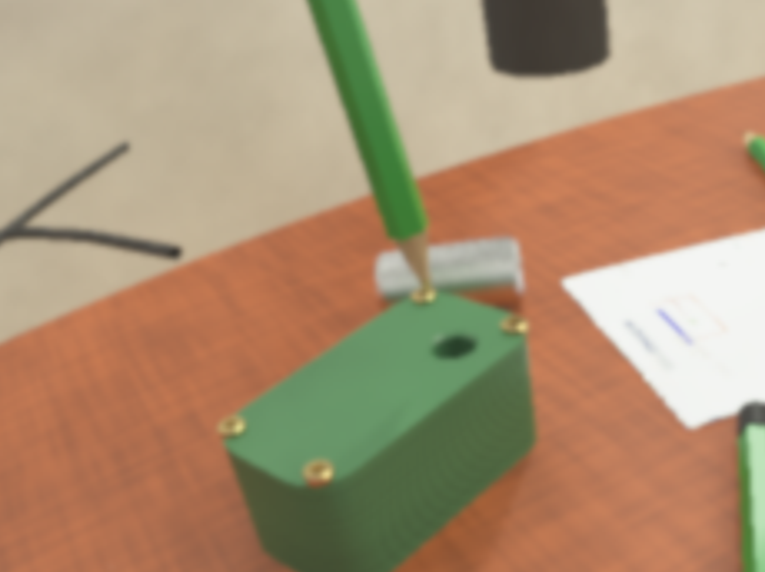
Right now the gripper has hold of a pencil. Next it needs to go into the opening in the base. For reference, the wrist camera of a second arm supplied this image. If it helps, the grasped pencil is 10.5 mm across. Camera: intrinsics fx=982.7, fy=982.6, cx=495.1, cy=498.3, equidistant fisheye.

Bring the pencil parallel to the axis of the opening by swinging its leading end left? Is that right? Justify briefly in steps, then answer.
Leading end at (428, 292)
50 mm back along its center line: (365, 102)
If it were straight, that would be at (395, 98)
The difference has a component of 30.8 px left
At about 4.56 px/mm, that's 30.8 / 4.56 = 6.8 mm
Its top leans asin(6.8 / 50) = 8° that way, so its leading end points right
Answer: Yes
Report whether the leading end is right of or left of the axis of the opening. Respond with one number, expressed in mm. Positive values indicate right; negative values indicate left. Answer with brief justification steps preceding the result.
Leading end at (428, 292), opening at (453, 345)
Gap along the axis ≈ 16.9 mm
Pushed straight in, it lands at (438, 350)
Its miss has a component of 14.9 px left
Scale that way ≈ 3.96 px/mm
Offset = 14.9 / 3.96 = 3.8 mm
Answer: -3.8
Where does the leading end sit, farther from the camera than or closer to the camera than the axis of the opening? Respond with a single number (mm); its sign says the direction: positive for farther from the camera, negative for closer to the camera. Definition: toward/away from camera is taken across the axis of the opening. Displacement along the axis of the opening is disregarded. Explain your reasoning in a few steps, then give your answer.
Leading end at (428, 292), opening at (453, 345)
Gap along the axis ≈ 16.9 mm
Pushed straight in, it lands at (438, 350)
Its miss has a component of 3.1 px closer to the camera
Scale that way ≈ 2.09 px/mm
Offset = 3.1 / 2.09 = 1.5 mm
Answer: -1.5
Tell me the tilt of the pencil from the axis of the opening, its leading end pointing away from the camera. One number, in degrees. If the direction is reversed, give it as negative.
-3
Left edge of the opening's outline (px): (430, 348)
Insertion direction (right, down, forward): [0.11, 0.75, 0.66]
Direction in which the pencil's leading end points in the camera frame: [0.25, 0.75, 0.61]
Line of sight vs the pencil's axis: 65 deg
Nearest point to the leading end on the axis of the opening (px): (443, 287)
